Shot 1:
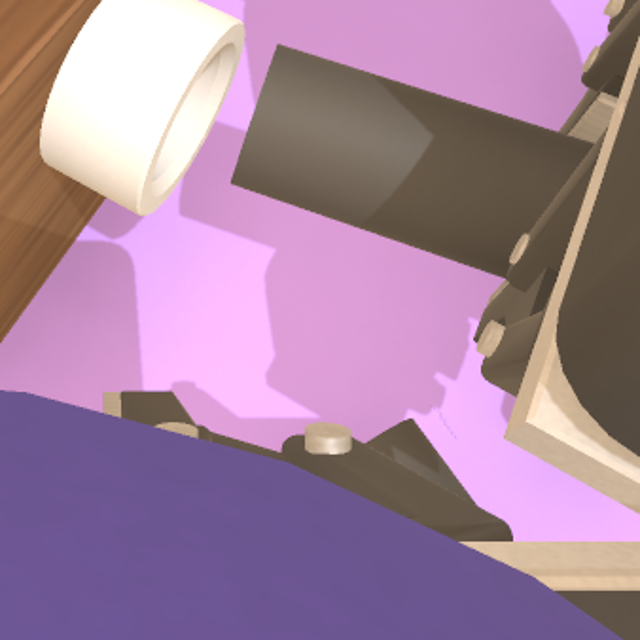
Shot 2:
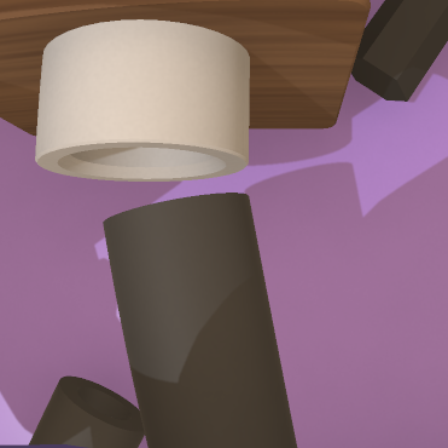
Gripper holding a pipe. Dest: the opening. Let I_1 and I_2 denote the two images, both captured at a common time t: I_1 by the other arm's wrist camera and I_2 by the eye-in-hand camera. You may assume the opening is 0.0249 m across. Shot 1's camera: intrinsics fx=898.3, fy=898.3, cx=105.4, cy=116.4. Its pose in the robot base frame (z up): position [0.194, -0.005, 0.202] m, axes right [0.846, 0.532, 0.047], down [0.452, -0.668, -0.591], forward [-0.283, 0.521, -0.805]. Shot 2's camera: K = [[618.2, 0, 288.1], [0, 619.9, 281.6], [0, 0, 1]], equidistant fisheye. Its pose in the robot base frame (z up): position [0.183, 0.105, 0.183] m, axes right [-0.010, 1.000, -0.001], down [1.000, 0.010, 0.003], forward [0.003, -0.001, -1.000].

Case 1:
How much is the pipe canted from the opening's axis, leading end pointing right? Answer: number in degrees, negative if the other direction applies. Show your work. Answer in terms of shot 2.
Leading end at (176, 210)
30 mm back along its center line: (210, 389)
If it were straight, that would be at (176, 391)
The difference has a component of 33.4 px right
At about 6.0 px/mm, that's 33.4 / 6.0 = 5.6 mm
Its back end leans asin(5.6 / 30) = 11° that way, so its leading end points left
Answer: -11

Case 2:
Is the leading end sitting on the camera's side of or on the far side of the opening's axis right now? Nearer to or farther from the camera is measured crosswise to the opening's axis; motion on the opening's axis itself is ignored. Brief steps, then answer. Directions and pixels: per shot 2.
Shot 2: leading end at (176, 210), opening at (141, 165)
Shot 1: leading end at (254, 114), opening at (194, 120)
Let g be the gap along the axis, d the offset away from shot 2's camera, and s the offset to the right in shot 2
s ≈ 5.9 mm
In shot 2 it looks 7.3 mm out along the axis: 0.98 g + 0.18 d - 0.01 s = 7.3
In shot 1 it looks -5.5 mm across the axis (down is positive): 0.74 d - 0.67 s = -5.5
Solving: g = 7.9 mm, d = -2.1 mm
Answer: camera's side
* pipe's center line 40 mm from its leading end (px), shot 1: (495, 193)
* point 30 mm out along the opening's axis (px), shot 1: (362, 206)
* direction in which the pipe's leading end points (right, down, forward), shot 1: [-0.93, -0.32, 0.17]
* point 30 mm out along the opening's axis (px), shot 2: (140, 343)
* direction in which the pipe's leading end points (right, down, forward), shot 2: [-0.19, -0.98, -0.01]
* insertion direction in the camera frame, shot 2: [0.00, -1.00, 0.00]
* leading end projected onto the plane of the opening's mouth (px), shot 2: (176, 163)
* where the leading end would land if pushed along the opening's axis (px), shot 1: (212, 93)
